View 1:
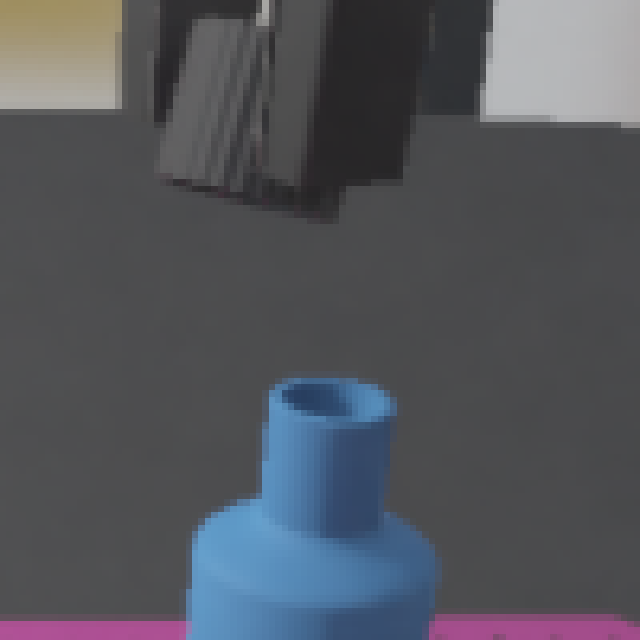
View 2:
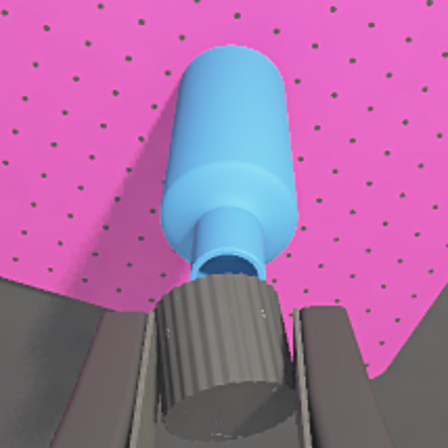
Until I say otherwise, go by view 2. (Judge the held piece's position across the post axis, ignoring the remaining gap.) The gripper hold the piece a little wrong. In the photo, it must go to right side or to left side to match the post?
Right side
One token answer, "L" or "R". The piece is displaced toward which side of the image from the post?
L
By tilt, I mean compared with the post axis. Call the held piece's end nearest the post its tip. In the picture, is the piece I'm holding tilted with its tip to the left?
Yes
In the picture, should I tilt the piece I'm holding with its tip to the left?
No
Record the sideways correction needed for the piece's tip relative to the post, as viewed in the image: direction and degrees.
Right, 10°
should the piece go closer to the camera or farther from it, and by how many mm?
farther from the camera, 15.7 mm
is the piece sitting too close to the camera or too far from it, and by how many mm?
too close to the camera, 15.7 mm
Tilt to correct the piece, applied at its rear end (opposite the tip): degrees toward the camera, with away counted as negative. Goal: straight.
18°
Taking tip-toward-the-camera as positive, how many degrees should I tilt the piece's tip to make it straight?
-18 degrees
